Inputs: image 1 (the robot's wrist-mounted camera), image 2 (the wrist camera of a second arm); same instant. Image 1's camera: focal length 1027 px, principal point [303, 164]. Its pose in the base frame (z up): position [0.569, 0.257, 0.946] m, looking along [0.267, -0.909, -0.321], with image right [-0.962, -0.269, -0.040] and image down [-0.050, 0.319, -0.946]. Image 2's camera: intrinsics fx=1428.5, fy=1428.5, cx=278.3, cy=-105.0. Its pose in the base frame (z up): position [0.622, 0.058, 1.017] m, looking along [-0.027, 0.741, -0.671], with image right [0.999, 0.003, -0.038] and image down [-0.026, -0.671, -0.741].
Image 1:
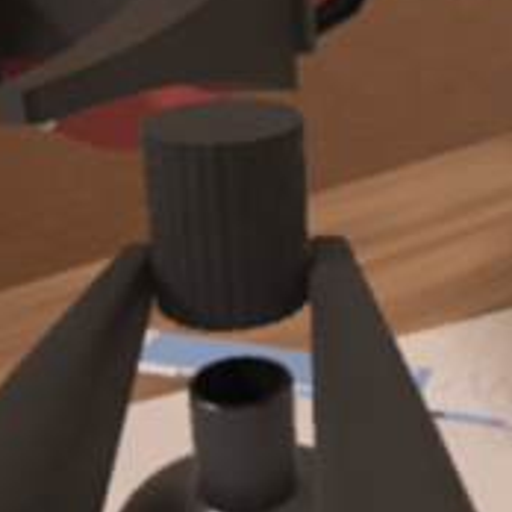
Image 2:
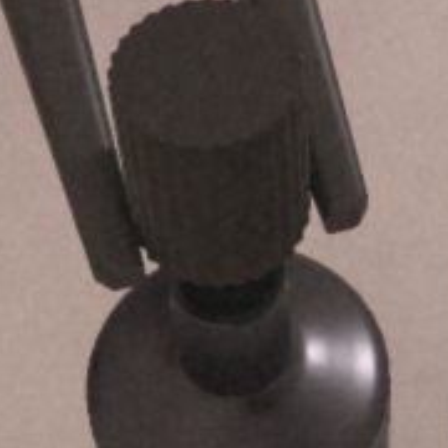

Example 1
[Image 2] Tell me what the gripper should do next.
It's lined up and straight, so push it straight on.
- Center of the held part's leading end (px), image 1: [233, 296]
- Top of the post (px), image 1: [240, 380]
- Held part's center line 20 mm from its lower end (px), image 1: [223, 142]
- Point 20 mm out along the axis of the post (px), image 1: [230, 236]
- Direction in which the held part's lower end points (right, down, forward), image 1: [0.04, 0.95, 0.32]
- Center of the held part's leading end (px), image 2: [221, 209]
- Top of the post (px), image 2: [226, 272]
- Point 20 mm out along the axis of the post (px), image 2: [214, 163]
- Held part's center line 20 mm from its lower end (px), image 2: [208, 88]
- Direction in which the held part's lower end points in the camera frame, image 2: [0.04, 0.74, 0.67]
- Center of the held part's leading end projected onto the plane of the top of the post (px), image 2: [228, 272]
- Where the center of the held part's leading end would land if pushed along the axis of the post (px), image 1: [239, 380]
